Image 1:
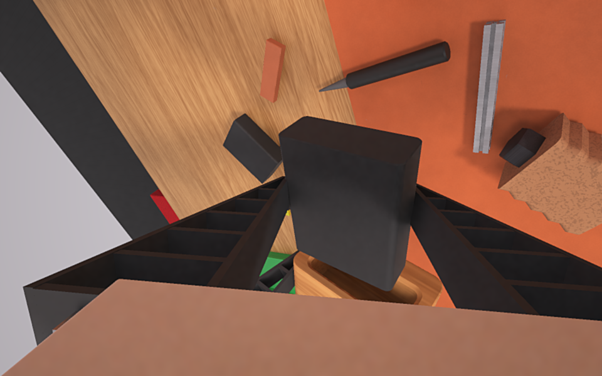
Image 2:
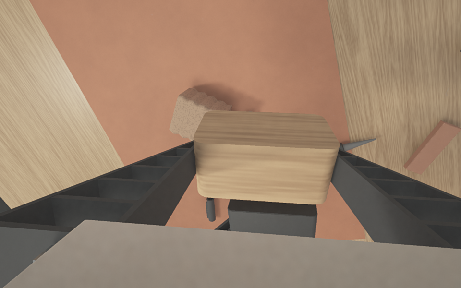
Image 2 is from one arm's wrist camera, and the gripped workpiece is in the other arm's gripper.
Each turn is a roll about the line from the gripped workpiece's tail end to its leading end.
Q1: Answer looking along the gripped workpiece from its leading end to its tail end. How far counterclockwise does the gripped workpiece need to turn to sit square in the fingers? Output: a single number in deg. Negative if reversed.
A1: -29
